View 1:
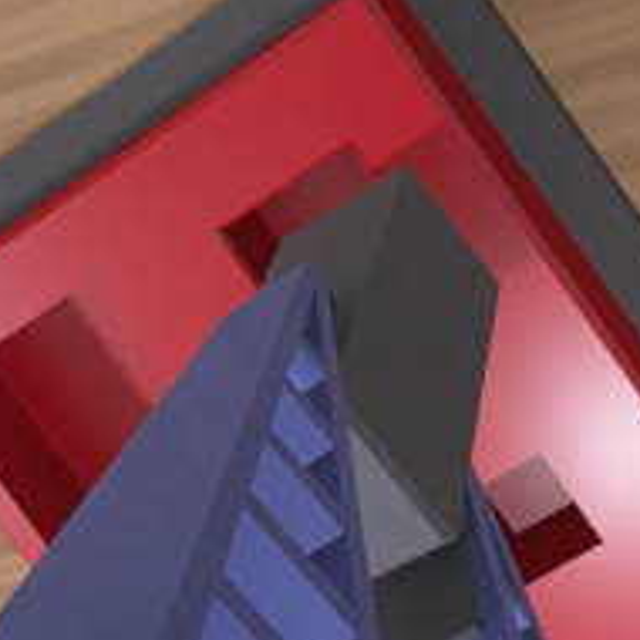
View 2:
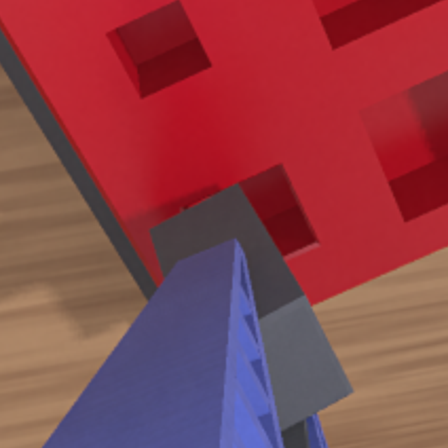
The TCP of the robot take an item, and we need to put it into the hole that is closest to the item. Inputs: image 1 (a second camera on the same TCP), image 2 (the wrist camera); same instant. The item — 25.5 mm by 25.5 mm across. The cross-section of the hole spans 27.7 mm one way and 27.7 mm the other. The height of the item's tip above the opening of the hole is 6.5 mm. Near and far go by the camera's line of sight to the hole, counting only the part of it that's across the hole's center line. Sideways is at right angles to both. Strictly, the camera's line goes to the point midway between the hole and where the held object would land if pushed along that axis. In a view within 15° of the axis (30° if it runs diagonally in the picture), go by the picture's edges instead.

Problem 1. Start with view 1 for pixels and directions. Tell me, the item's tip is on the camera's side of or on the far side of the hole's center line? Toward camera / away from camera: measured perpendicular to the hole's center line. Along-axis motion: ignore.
Camera's side
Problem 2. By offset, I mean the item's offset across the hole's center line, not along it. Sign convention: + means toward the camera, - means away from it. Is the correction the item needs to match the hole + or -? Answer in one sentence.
The correction is -.
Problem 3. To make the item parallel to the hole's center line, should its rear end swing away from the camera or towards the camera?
Towards
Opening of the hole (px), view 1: (332, 254)
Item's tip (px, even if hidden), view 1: (392, 258)
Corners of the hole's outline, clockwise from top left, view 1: (220, 231), (350, 144), (446, 278), (314, 361)
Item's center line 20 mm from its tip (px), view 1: (372, 322)
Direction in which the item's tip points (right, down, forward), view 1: [0.19, -0.36, 0.91]
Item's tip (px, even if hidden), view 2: (213, 243)
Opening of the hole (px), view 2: (251, 227)
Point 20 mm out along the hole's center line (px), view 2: (264, 271)
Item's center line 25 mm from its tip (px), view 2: (233, 287)
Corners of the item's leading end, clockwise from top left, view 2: (154, 229), (234, 187), (270, 258), (193, 299)
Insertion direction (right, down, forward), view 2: [-0.14, -0.44, 0.89]
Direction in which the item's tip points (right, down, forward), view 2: [-0.21, -0.28, 0.94]
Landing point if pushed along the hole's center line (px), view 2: (210, 230)
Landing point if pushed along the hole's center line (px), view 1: (396, 245)
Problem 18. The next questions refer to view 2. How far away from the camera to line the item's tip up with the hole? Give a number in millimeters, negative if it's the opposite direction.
2
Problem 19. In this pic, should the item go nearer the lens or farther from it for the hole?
Farther
